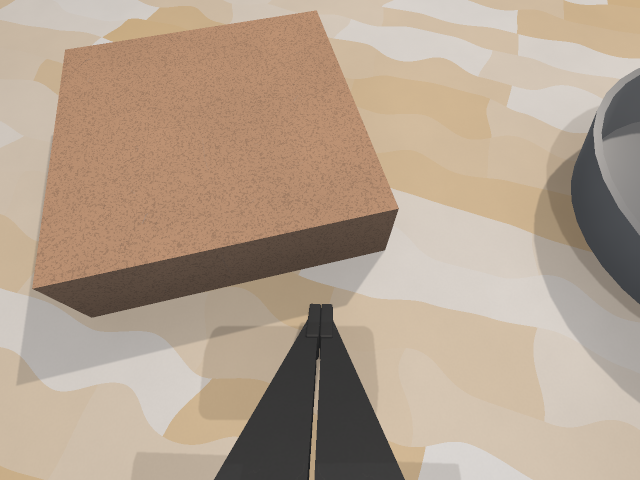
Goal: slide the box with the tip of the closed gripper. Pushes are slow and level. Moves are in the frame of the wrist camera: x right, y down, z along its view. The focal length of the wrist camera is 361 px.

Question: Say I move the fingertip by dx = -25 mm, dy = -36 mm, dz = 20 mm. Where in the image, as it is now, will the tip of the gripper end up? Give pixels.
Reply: [268, 230]

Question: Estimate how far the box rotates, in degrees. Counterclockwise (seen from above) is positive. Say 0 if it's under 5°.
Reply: 0
